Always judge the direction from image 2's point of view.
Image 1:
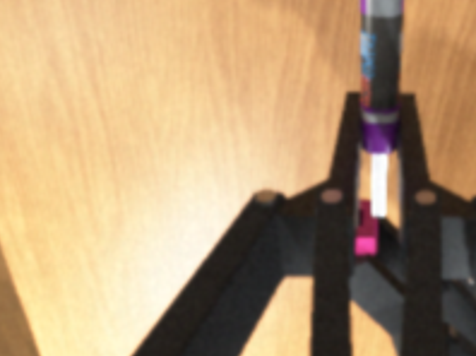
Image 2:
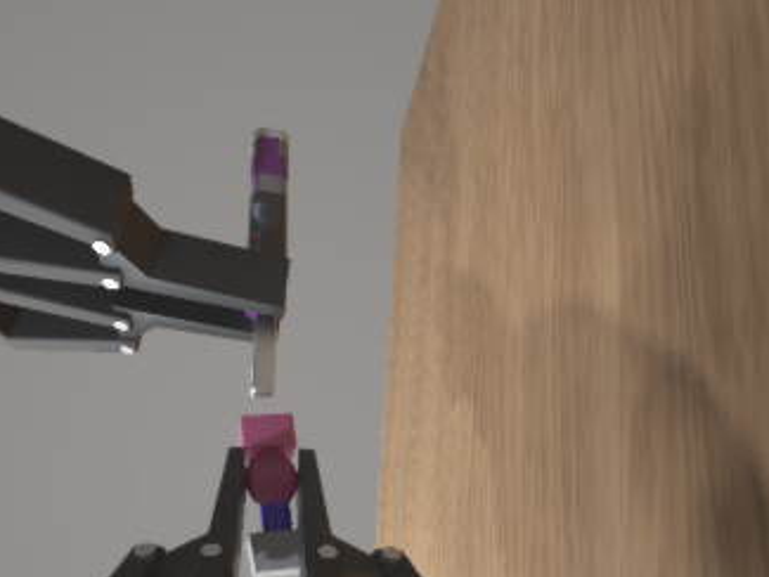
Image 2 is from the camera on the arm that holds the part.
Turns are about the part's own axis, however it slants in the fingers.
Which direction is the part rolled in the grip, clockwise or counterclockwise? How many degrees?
Clockwise, 4.8 degrees
